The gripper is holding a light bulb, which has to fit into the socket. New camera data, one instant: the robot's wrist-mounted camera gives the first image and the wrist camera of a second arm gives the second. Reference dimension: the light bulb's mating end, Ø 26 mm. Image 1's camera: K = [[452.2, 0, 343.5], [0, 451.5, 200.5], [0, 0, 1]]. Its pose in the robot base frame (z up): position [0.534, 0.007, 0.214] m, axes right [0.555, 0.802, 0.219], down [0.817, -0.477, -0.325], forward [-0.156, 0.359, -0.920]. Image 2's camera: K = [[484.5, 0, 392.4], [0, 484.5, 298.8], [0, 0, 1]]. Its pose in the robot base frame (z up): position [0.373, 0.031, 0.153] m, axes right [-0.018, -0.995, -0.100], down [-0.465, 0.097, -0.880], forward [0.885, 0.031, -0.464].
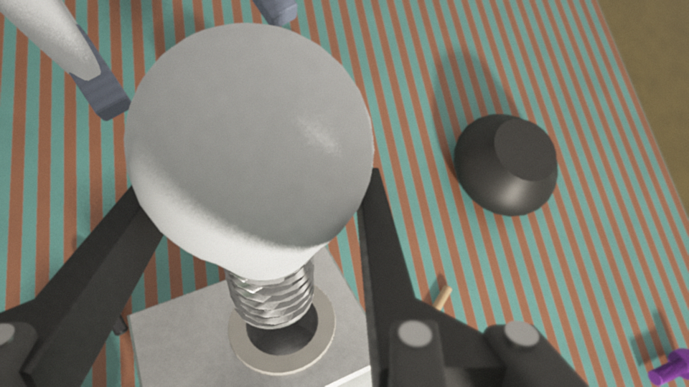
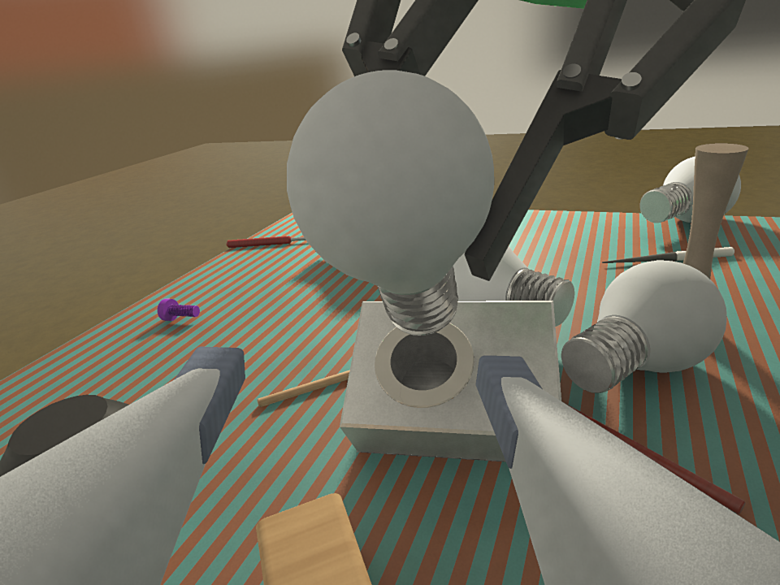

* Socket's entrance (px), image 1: (282, 321)
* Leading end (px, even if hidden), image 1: (273, 293)
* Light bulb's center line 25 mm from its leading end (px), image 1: (267, 242)
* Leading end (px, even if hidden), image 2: (422, 305)
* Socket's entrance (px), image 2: (423, 359)
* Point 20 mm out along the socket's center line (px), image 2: (416, 333)
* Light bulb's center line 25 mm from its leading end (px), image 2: (411, 261)
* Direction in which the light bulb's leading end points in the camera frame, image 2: [0.19, 0.57, 0.80]
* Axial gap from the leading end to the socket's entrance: 29 mm
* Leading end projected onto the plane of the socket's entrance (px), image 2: (431, 346)
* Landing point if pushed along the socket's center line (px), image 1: (280, 338)

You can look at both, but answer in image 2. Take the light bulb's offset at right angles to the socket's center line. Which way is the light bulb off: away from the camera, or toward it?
away

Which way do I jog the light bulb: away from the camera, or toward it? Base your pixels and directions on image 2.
toward

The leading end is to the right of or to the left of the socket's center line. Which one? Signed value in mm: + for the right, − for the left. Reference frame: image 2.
4

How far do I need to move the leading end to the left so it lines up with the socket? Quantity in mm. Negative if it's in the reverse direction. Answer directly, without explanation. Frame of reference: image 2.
4

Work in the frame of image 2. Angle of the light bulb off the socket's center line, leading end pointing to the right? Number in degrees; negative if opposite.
1
